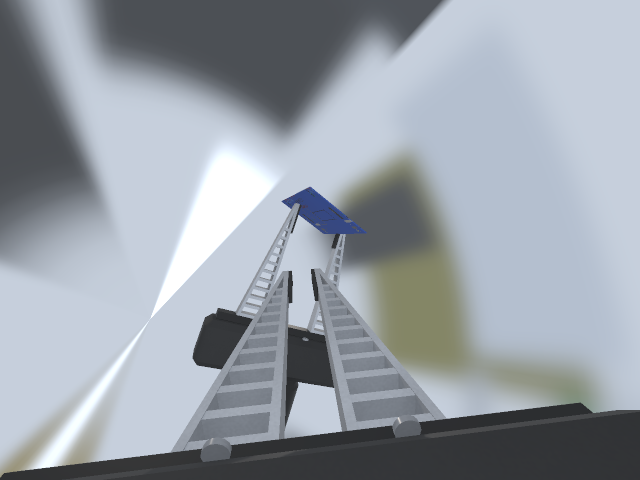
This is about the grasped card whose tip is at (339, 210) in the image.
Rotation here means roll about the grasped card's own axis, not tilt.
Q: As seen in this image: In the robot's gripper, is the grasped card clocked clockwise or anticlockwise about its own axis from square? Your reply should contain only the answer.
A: Clockwise
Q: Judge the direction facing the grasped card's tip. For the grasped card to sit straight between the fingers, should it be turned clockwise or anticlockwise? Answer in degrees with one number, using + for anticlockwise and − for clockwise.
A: 17
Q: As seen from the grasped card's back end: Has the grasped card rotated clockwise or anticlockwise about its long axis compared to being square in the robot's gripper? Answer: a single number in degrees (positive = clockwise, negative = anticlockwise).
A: -17
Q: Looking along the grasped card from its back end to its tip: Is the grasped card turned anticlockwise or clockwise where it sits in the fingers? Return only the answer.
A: Anticlockwise
